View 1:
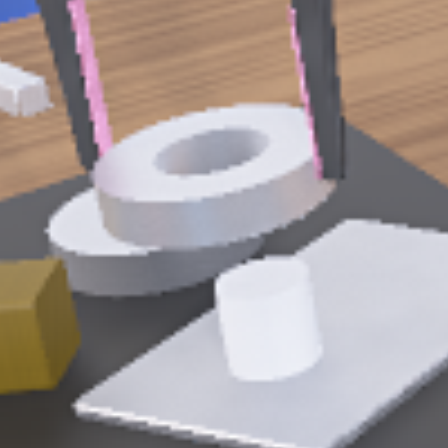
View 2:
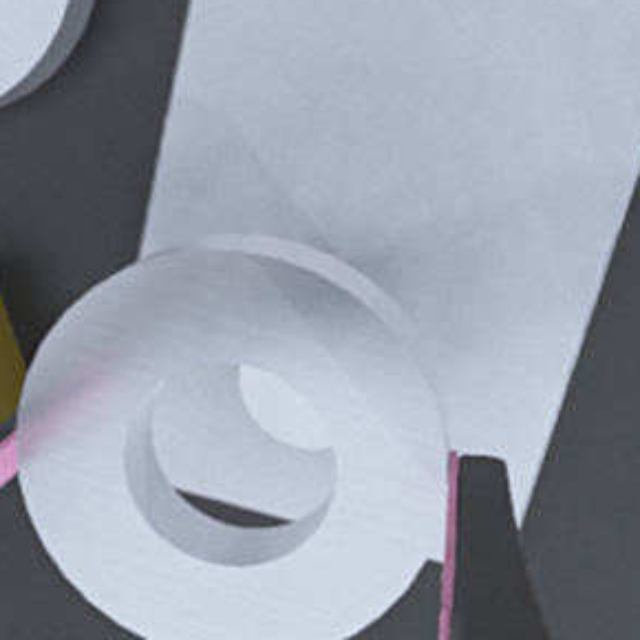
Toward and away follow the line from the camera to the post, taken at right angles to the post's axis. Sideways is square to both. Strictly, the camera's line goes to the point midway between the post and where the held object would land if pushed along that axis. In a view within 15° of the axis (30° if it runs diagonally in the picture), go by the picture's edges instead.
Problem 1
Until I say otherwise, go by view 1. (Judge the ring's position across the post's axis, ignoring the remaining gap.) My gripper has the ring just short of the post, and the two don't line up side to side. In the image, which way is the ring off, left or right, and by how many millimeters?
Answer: Left, 5.1 mm
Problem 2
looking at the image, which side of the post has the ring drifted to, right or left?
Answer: left
